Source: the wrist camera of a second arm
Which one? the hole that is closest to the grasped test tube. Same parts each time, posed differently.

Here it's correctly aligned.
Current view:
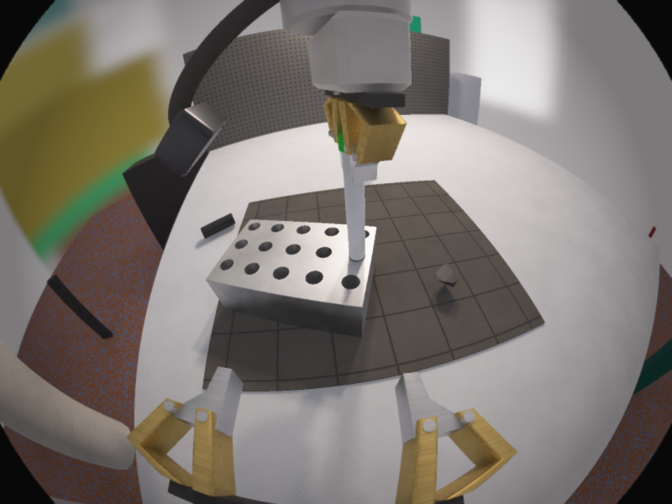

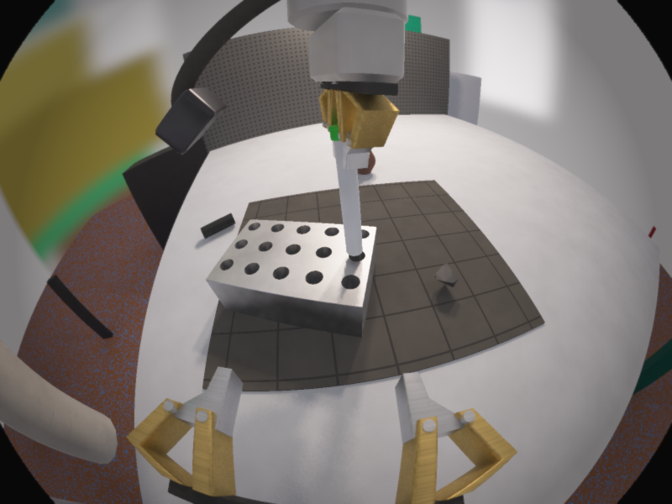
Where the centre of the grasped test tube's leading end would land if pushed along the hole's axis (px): [354, 256]
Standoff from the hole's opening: 5.3 mm
